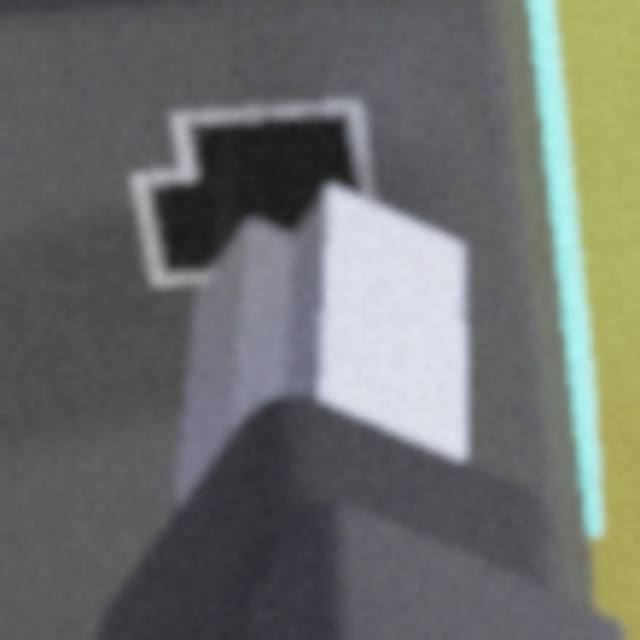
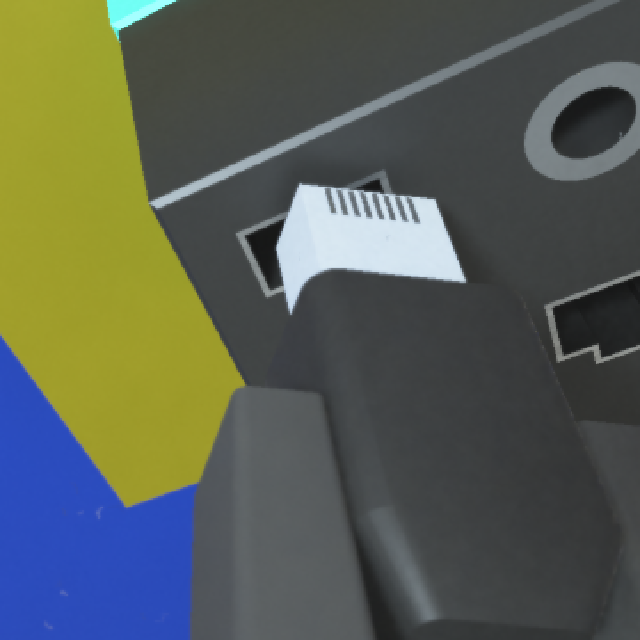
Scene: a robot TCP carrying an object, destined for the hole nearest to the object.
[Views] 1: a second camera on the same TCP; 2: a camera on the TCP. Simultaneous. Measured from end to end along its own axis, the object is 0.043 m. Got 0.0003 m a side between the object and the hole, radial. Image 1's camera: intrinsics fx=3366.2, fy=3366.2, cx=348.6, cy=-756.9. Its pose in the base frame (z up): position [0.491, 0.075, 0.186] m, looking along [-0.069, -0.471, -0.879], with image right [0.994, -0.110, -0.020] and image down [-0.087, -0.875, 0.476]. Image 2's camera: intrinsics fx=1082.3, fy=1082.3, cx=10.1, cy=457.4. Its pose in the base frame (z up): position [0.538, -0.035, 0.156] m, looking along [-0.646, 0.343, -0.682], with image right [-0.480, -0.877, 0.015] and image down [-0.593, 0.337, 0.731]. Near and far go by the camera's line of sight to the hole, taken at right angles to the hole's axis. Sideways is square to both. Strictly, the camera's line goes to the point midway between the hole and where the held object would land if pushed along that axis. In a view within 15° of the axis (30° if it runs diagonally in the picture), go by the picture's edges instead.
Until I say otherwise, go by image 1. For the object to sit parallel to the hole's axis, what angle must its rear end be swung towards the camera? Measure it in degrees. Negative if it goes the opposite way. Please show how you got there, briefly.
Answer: Leading end at [333, 300]
10 mm back along its center line: [325, 472]
If it were straight, that would be at [327, 482]
The difference has a component of 9.4 px nearer to the camera
At about 17.04 px/mm, that's 9.4 / 17.04 = 0.6 mm
Its rear end leans asin(0.6 / 10) = 3° that way, so its leading end points further from the camera
=> -3

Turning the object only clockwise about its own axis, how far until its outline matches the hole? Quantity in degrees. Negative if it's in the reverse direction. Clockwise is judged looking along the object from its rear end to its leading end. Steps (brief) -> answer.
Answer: Across its leading end, its midline runs from [244, 262] to [420, 339]
Matched to the hole, that would run from [233, 307] to [432, 294]
So it's rolled about 35° clockwise
=> -35

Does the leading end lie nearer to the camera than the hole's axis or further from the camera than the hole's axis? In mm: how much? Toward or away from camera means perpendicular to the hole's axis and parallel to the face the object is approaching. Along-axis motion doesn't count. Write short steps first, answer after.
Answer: Image 1: leading end at [333, 300], hole at [284, 219]
Image 2: leading end at [353, 222], hole at [322, 236]
Let g be the gap along the axis, d the offset away from image 1's camera, and s the offset to the right in image 1
s ≈ 2.3 mm
In image 1 it looks 3.3 mm out along the axis: 0.7 g + 0.71 d - 0.01 s = 3.3
In image 2 it looks 2.8 mm across the axis (right is positive): 0.99 d + 0.11 s = 2.8
Solving: g = 2.1 mm, d = 2.6 mm
=> 2.6 mm further
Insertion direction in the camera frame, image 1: [0.02, -0.48, 0.88]
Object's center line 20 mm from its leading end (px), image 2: [400, 386]
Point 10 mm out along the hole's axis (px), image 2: [347, 307]
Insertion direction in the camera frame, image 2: [-0.01, -0.73, 0.68]
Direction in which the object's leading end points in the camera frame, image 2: [0.03, -0.75, 0.66]
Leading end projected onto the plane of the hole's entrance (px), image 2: [347, 207]
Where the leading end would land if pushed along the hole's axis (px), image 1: [334, 263]

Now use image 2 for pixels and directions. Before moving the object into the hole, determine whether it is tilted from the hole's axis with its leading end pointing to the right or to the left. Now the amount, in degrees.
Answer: 3 degrees right
